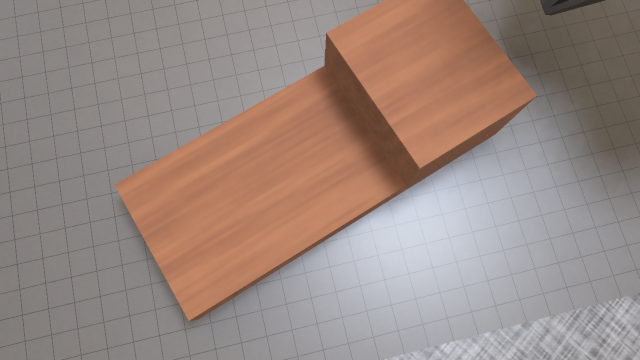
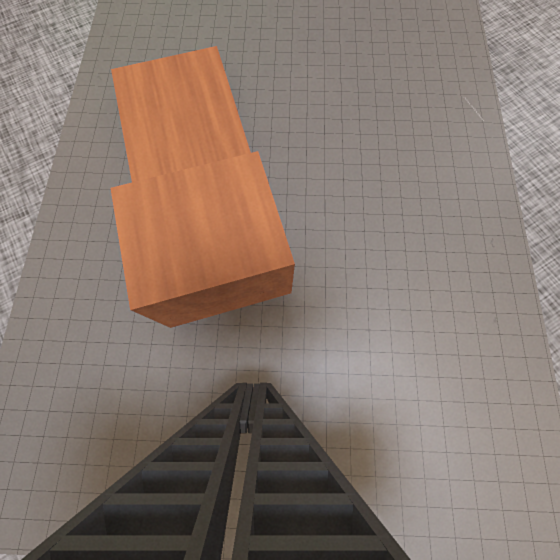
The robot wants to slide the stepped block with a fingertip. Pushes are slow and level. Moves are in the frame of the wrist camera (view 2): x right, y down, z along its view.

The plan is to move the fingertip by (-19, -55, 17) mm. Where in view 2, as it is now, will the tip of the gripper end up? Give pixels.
(211, 239)

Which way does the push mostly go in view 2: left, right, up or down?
up

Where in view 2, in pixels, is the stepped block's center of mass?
(199, 194)

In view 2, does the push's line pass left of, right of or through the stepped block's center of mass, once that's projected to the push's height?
Through it

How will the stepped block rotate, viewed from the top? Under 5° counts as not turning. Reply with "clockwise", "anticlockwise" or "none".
none
